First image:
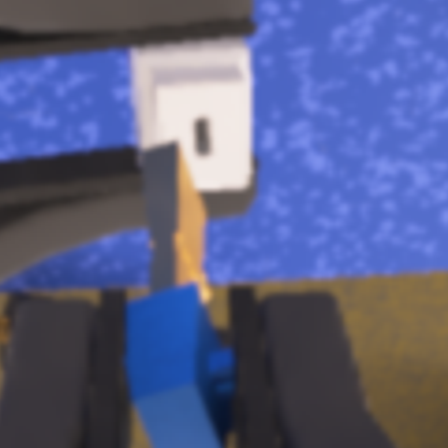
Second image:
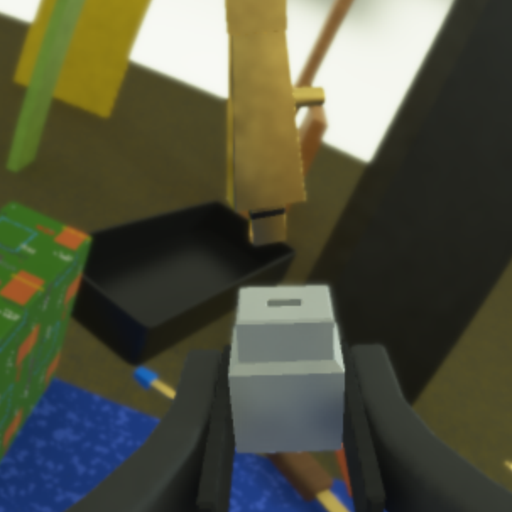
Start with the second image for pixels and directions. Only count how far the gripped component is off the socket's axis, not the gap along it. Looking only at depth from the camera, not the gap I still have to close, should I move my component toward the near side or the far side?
Toward the far side.
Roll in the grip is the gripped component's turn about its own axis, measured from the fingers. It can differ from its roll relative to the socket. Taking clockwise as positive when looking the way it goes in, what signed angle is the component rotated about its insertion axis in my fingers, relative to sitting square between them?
-17.2°
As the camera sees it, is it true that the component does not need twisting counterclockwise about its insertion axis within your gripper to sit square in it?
Yes
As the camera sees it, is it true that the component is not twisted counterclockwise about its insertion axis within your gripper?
No
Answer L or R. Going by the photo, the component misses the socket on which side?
L
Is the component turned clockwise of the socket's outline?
No.
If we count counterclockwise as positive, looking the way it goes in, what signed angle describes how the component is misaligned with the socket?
16.3°
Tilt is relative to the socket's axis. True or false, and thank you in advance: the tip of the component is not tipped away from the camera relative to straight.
False
